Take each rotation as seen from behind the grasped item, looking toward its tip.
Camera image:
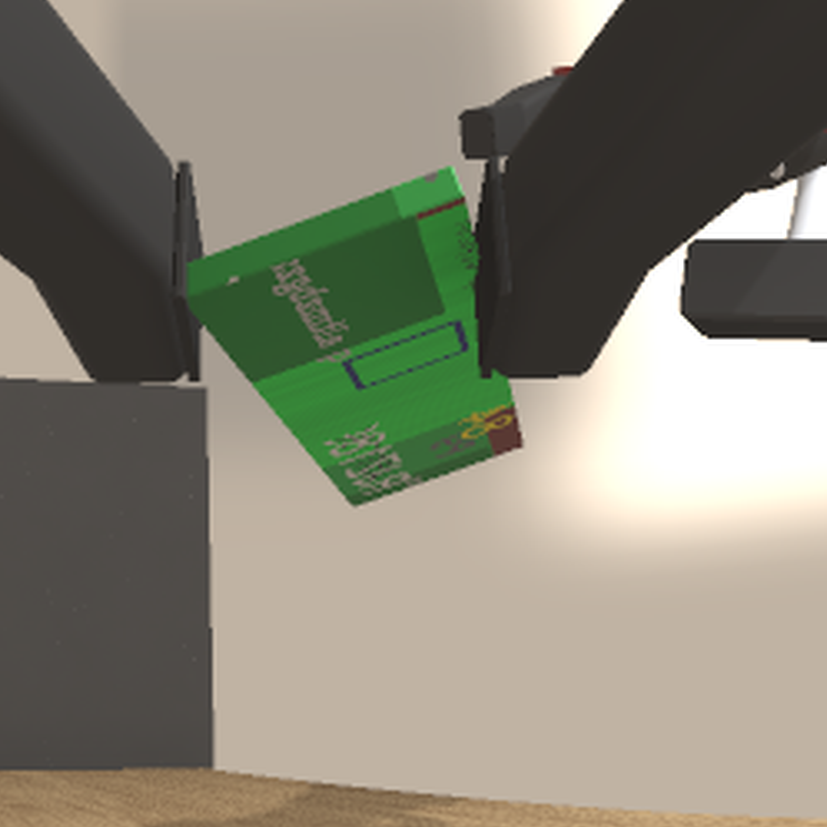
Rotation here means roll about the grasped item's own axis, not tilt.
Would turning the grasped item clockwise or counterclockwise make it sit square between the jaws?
Clockwise
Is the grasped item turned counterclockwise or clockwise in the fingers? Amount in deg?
16.7° counterclockwise
